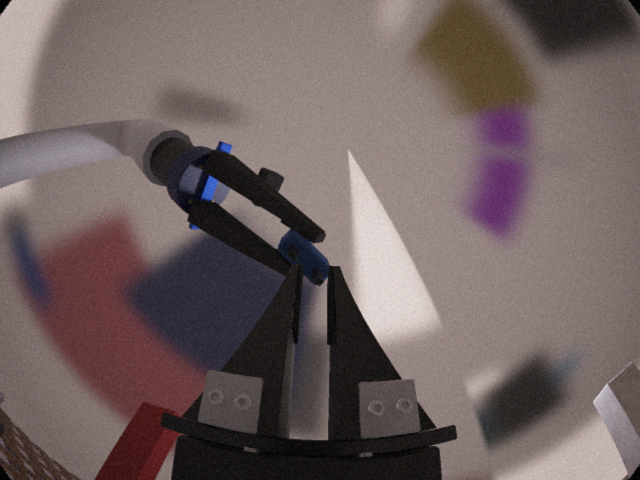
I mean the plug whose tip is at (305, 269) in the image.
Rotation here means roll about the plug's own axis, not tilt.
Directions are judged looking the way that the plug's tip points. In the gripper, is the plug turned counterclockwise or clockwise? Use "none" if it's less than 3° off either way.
counterclockwise
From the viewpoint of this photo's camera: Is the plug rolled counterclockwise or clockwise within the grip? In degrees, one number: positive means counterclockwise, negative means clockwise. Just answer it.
-21
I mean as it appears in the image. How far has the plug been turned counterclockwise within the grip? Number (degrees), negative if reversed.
-21
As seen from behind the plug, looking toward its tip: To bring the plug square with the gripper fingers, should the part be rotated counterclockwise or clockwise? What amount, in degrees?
clockwise, 21°
